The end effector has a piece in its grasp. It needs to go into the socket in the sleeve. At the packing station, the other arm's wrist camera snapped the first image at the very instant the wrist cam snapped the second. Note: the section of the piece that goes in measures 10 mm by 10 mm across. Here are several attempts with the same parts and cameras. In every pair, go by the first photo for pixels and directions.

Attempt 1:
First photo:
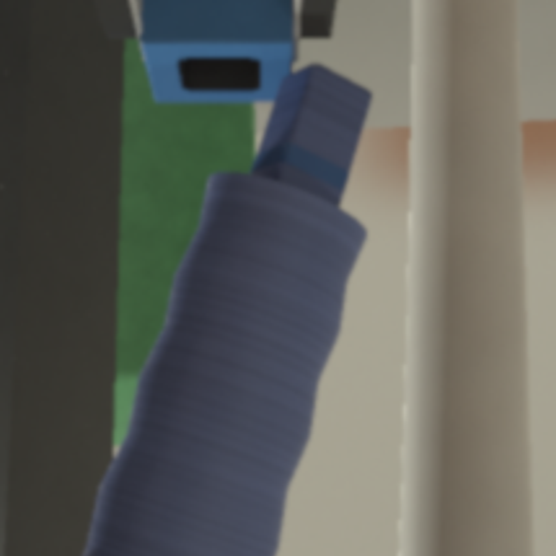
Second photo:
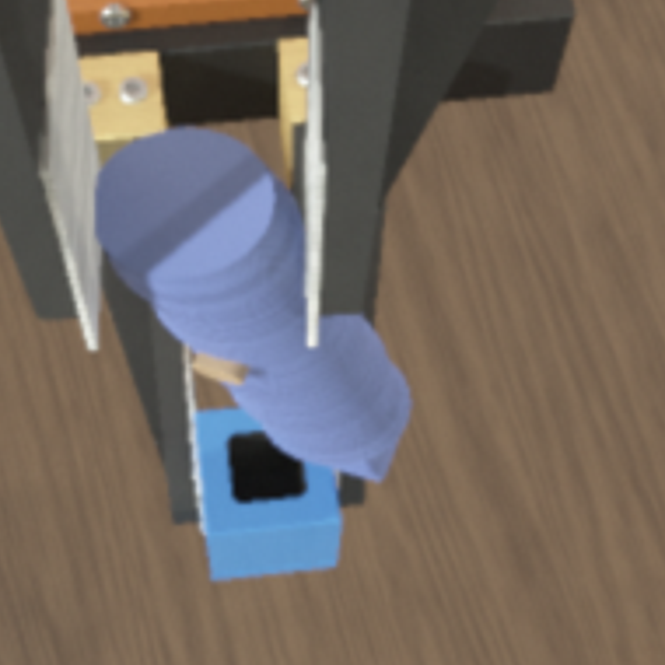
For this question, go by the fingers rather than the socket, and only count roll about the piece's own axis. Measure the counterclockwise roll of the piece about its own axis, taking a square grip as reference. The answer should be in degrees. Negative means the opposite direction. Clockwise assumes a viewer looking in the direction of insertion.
-23
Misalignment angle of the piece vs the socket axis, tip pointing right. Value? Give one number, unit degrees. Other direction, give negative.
17
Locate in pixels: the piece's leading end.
(327, 85)
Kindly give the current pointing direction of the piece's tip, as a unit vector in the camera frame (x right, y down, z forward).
[0.30, -0.87, 0.39]

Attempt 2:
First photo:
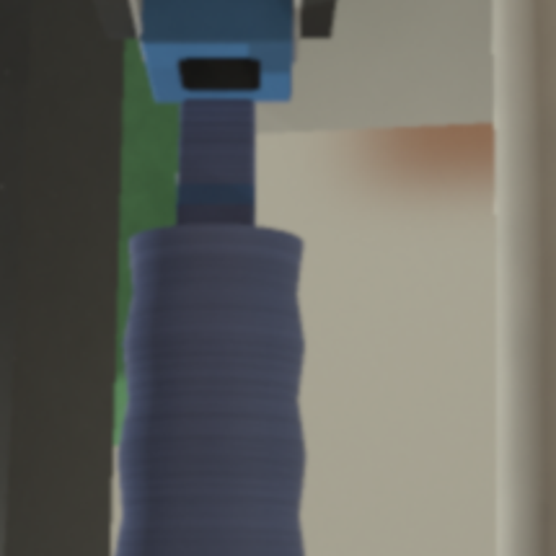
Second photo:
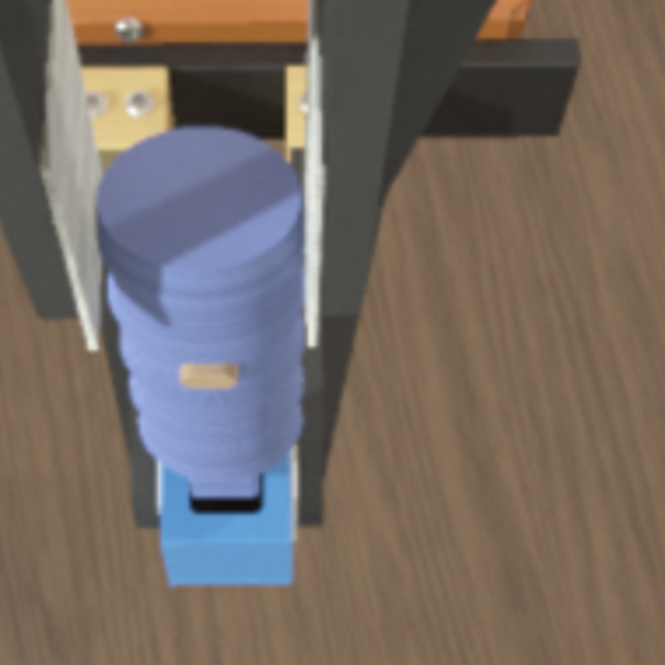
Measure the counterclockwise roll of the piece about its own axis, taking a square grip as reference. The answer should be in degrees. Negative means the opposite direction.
0
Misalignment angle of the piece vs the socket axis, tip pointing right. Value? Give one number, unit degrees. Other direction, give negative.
0
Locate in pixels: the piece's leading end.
(219, 112)
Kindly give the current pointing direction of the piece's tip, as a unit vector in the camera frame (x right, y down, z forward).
[0.00, -0.91, 0.41]

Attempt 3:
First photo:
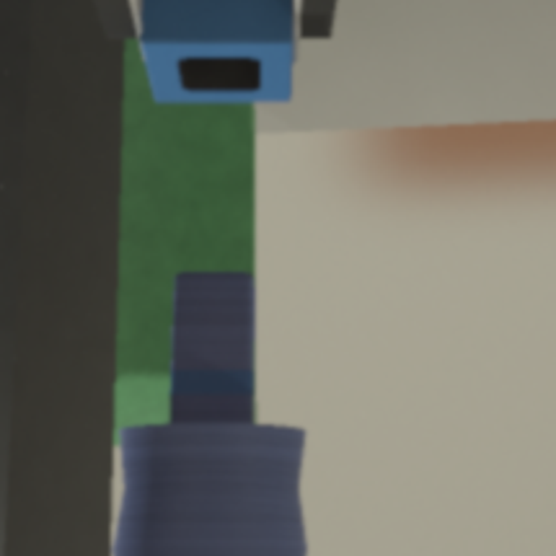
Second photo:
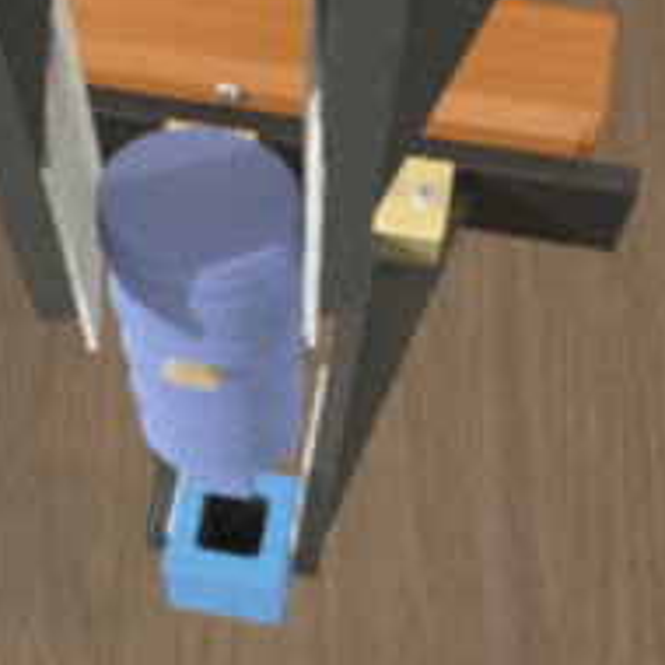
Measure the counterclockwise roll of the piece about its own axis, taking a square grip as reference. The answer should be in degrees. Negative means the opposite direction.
-11
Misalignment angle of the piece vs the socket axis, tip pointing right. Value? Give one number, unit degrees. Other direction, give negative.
0
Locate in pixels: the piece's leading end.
(216, 281)
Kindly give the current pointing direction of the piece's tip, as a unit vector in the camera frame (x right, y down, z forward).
[0.00, -0.92, 0.40]
